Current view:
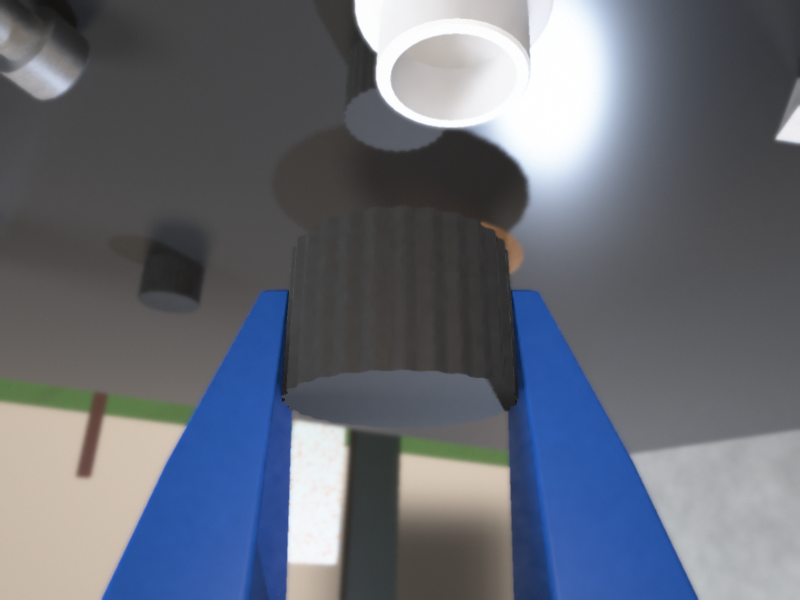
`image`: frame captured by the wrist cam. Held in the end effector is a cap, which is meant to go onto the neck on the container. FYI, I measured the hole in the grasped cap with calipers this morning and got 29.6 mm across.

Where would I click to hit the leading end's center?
(400, 261)
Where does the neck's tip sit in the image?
(453, 80)
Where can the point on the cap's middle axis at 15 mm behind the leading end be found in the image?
(400, 352)
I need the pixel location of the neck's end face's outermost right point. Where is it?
(527, 81)
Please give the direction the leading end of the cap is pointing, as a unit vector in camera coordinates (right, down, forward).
[0.00, -0.92, 0.39]
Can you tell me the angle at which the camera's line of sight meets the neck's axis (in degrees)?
49.3°
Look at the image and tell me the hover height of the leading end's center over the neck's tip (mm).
38 mm
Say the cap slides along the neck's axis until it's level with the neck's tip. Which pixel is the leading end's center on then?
(407, 69)
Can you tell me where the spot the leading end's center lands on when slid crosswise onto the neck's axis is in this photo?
(452, 270)
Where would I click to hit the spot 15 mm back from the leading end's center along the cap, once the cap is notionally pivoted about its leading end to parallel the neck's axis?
(396, 352)
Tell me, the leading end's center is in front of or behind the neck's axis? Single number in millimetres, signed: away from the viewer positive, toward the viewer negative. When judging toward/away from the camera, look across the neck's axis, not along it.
-3
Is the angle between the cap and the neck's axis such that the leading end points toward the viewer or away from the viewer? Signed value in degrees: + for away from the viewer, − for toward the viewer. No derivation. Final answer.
0.7
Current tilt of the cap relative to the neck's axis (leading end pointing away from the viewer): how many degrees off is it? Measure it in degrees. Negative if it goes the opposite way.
0.7
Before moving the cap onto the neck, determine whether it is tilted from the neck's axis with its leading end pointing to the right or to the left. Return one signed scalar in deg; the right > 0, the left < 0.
-1.9
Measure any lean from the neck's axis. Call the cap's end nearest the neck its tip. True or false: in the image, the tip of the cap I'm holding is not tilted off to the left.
False
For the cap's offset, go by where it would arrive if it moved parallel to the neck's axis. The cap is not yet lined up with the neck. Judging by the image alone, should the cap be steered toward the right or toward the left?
Toward the right
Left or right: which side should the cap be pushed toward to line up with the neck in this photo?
right
